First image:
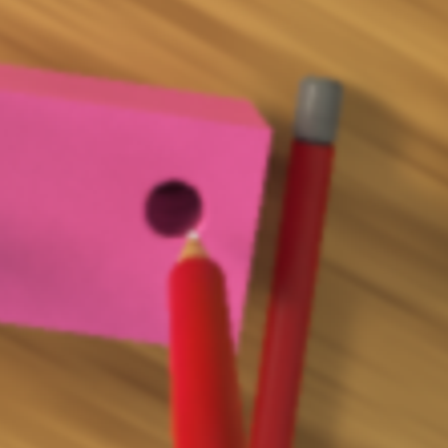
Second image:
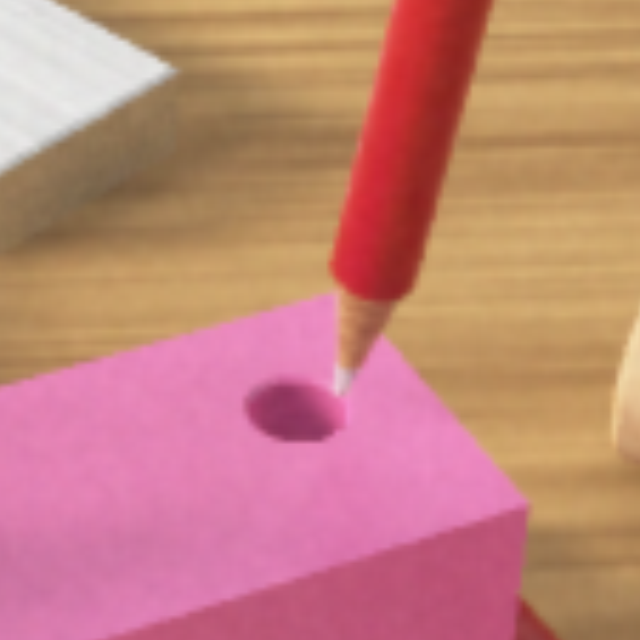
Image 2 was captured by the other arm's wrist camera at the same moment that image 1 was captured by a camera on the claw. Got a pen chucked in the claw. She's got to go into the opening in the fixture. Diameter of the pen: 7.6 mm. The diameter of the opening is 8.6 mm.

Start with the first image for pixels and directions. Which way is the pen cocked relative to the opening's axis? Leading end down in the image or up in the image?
up

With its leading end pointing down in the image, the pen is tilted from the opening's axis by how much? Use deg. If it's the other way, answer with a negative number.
-12

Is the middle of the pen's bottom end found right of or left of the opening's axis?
right

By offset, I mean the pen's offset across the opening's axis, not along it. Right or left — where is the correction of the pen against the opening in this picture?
Left

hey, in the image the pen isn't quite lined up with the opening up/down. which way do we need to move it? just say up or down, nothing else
up

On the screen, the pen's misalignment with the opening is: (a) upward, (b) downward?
(b) downward
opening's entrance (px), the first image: (174,210)
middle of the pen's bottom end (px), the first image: (192,233)
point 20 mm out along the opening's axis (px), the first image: (179,240)
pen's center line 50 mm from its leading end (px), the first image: (207,422)
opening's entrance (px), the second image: (298,407)
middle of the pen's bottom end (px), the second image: (342,392)
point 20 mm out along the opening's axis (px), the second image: (310,222)
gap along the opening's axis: 0.26 cm
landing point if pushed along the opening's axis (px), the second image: (340,415)
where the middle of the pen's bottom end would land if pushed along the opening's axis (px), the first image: (192,229)
